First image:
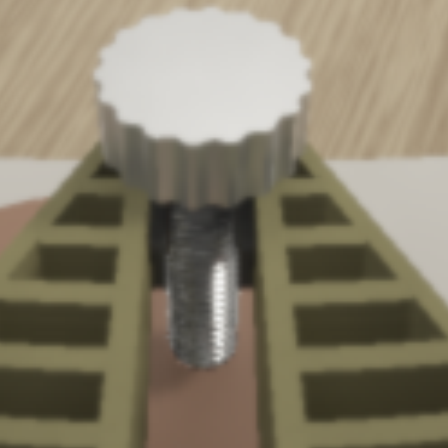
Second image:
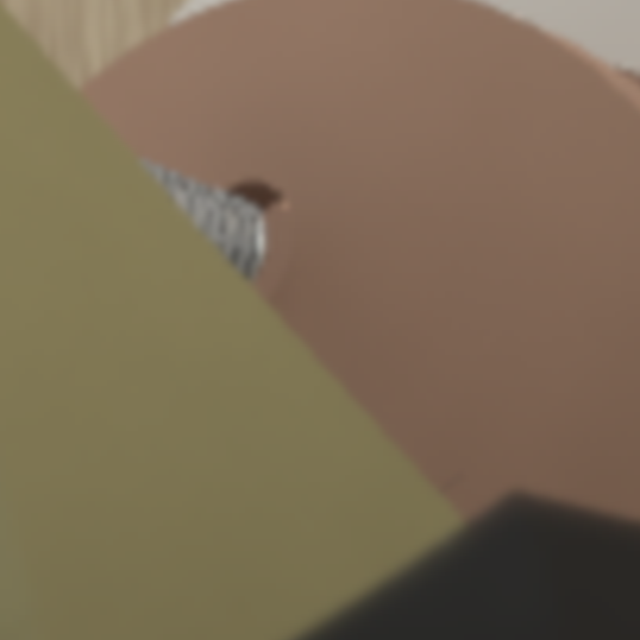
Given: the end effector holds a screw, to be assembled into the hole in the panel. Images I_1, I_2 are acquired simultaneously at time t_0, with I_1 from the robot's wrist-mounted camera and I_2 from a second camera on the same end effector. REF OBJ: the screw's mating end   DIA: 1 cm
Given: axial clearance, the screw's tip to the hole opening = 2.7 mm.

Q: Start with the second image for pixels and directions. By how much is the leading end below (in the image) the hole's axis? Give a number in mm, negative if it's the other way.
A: 1.3

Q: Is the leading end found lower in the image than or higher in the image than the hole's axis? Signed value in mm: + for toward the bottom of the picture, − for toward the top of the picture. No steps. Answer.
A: 1.3

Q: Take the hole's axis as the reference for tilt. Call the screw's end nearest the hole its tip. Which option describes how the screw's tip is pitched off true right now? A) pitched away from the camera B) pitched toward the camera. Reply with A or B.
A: B

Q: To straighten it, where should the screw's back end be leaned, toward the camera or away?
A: It should be leaned toward the camera.

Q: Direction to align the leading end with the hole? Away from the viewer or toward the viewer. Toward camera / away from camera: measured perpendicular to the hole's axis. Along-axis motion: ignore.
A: Away

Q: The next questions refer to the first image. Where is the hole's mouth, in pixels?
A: [201, 338]

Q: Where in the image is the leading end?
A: [203, 343]

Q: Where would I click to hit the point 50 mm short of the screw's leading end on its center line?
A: [203, 80]

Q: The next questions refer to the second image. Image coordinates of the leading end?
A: [228, 260]

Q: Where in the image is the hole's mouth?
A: [241, 246]

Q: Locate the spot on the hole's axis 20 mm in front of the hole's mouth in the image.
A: [58, 201]

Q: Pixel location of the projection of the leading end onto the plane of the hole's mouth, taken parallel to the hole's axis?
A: [250, 265]

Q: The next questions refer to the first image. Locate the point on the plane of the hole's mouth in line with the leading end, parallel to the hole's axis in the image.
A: [202, 350]

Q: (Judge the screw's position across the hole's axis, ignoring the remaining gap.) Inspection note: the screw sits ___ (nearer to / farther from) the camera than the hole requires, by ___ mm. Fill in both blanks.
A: Nearer to, 1.9 mm

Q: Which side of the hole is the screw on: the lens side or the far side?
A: the lens side

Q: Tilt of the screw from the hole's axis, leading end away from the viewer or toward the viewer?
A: Toward

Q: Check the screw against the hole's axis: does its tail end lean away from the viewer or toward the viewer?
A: Away
